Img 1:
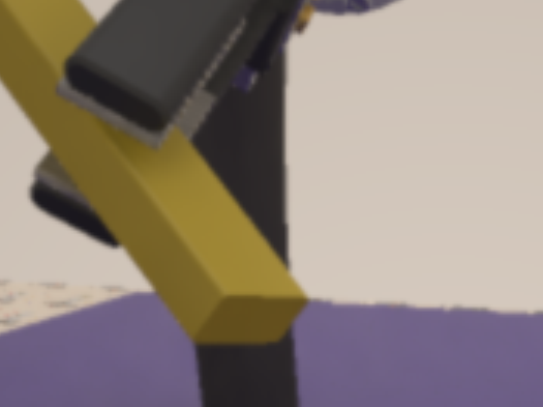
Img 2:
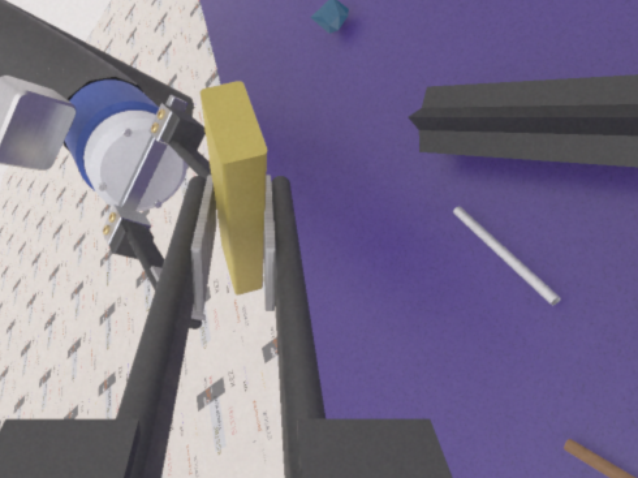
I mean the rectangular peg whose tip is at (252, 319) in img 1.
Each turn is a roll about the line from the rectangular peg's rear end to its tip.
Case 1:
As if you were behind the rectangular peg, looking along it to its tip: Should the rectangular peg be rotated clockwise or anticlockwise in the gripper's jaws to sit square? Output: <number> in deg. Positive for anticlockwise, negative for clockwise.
-16
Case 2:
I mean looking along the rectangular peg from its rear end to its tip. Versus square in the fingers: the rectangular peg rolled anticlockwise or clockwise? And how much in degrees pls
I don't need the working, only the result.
anticlockwise, 16°
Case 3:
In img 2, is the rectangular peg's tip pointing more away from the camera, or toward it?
away
